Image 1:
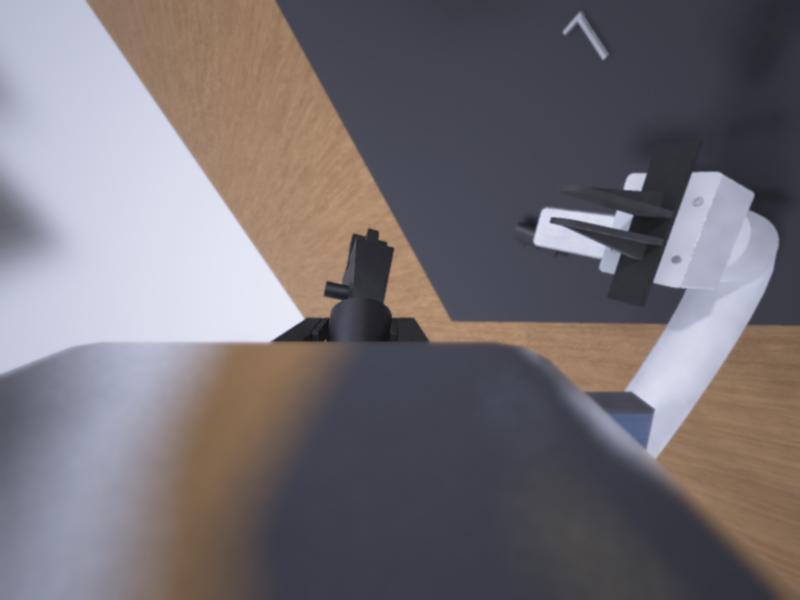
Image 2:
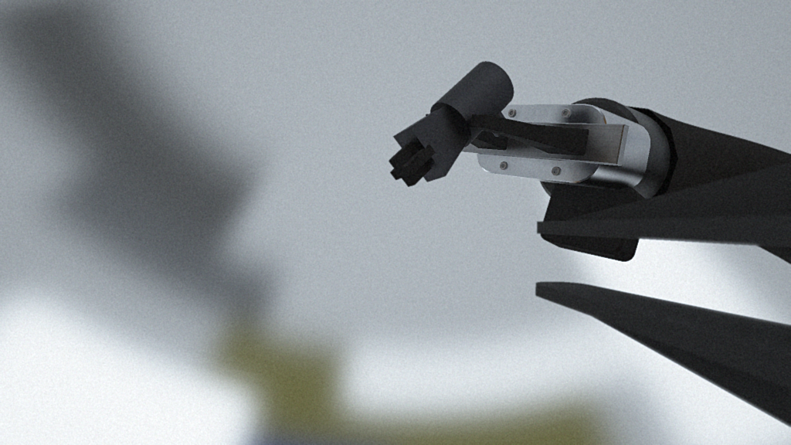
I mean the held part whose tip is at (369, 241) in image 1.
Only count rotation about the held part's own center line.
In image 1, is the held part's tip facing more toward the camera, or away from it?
Away
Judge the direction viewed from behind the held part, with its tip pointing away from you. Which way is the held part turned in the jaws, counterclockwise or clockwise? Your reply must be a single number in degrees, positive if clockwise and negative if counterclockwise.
20
